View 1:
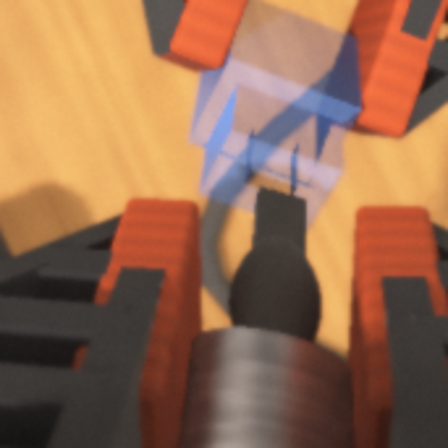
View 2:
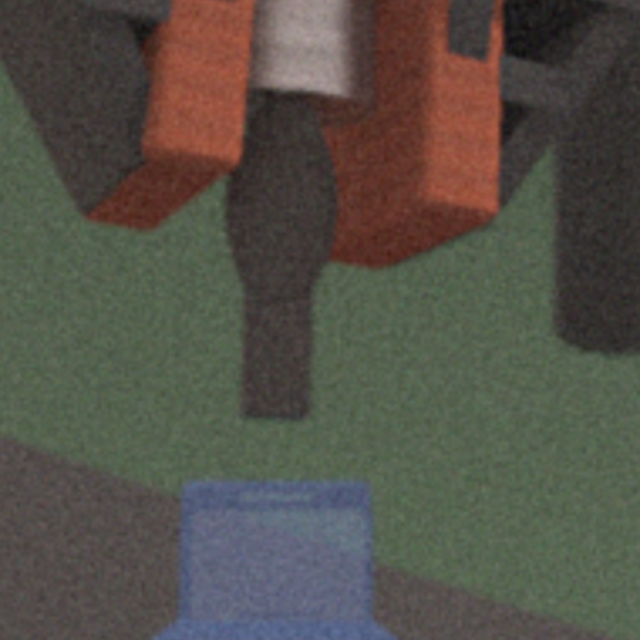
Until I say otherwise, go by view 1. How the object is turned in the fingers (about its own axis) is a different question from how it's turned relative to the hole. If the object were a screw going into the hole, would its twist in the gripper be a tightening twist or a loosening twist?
It would be a tightening twist of 18 degrees.

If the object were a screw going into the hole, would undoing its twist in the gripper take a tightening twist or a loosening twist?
It would take a loosening twist of 18 degrees.

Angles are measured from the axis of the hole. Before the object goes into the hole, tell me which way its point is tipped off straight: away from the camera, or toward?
Away

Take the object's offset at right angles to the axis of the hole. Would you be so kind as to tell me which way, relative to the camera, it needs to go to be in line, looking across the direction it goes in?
Away from the camera

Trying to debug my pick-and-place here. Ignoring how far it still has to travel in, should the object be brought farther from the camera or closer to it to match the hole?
Farther

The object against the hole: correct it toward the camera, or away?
away

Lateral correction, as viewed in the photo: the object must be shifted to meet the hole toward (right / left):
Left

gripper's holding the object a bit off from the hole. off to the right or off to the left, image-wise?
to the right
